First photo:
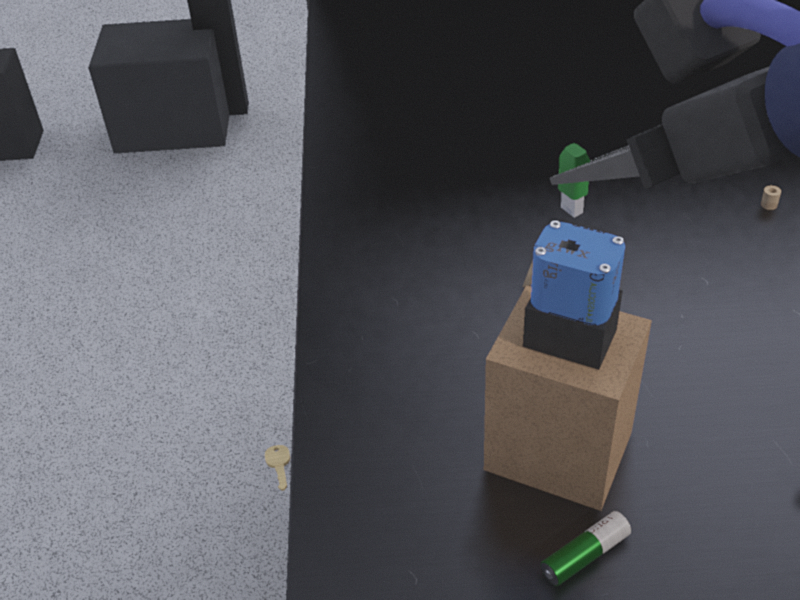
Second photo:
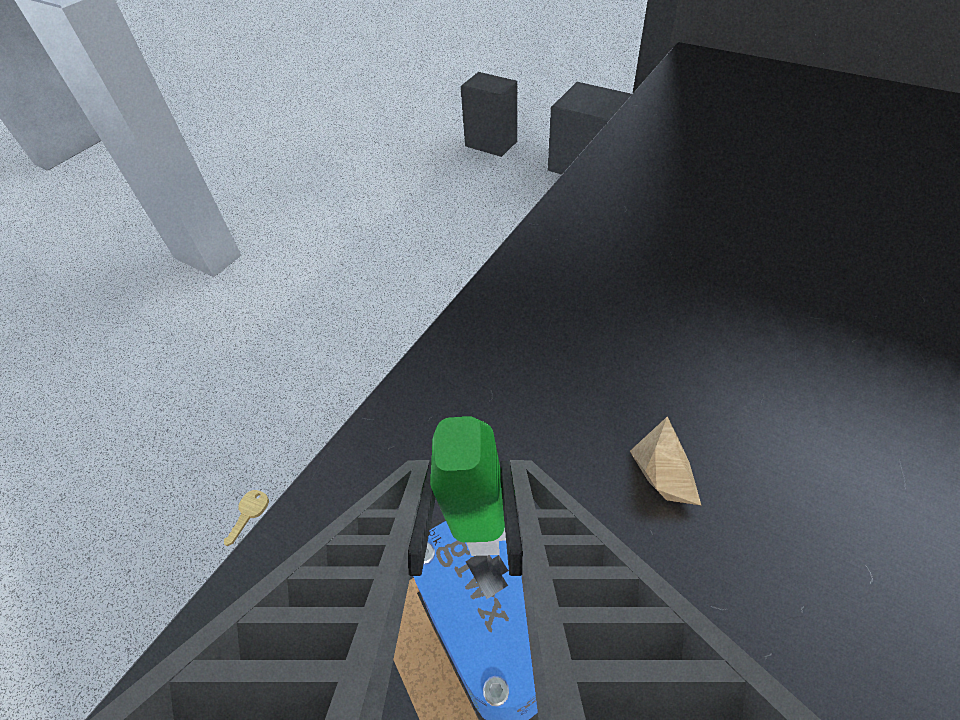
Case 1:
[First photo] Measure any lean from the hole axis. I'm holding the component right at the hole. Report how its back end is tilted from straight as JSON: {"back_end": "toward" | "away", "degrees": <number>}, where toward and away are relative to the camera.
{"back_end": "toward", "degrees": 3.9}

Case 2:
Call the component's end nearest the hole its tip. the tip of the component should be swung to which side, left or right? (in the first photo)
left

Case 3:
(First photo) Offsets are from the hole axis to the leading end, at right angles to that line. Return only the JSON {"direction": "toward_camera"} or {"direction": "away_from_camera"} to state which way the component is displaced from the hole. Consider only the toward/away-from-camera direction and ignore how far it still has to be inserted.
{"direction": "away_from_camera"}

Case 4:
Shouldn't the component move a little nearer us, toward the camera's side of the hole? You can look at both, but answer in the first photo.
Yes

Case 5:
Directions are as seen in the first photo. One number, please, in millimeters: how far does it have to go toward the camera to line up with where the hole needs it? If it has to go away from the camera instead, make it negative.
+2 mm

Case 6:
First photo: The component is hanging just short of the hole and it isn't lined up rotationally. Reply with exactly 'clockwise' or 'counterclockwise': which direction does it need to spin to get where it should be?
counterclockwise

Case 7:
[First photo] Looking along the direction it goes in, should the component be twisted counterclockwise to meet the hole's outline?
Yes.

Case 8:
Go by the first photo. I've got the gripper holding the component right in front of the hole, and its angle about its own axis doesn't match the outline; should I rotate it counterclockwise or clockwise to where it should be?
Rotate it 30.3° counterclockwise.
